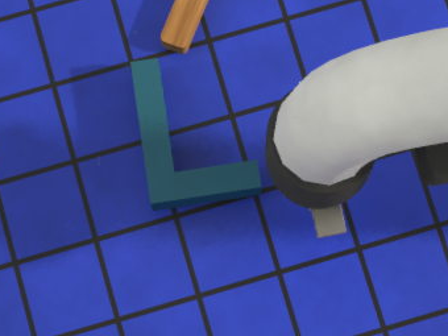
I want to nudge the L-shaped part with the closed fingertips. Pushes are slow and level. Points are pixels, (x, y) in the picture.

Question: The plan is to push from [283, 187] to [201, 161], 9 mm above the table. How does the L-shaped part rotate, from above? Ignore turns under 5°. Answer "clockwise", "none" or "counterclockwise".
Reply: none
